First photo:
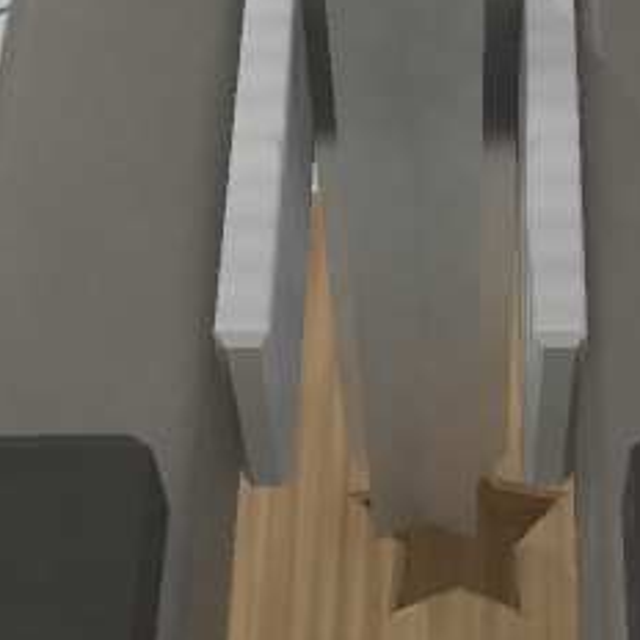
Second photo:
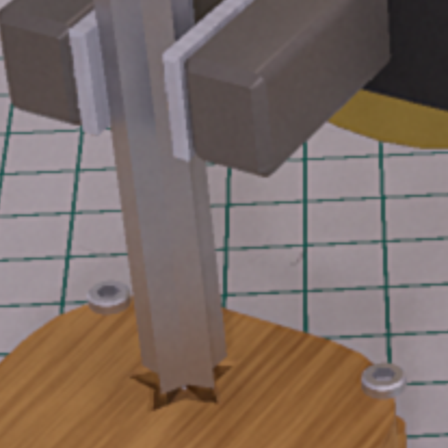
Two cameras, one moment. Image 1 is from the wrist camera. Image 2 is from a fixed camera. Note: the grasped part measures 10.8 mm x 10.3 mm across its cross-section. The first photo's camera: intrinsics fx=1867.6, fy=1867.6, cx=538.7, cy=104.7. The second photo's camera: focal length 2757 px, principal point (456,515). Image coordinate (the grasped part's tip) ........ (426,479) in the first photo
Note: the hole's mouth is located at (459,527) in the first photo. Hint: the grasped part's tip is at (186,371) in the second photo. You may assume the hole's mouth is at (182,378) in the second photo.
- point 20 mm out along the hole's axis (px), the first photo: (460,388)
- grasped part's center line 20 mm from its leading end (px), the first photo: (421,328)
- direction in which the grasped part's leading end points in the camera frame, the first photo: [-0.03, 0.60, 0.80]
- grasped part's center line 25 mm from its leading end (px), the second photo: (166,207)
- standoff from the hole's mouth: 3.2 mm
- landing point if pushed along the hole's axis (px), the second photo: (188,391)
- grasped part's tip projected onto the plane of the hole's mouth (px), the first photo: (427,499)

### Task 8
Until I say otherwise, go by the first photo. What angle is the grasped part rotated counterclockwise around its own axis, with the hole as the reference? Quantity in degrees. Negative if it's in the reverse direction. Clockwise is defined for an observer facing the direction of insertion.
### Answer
+0.1

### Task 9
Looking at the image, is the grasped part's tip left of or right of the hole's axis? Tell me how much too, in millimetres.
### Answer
2.2 mm left

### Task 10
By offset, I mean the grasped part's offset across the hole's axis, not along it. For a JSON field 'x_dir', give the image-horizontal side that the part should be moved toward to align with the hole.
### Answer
right

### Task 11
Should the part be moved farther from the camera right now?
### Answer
No

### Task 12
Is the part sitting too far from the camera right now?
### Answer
Yes
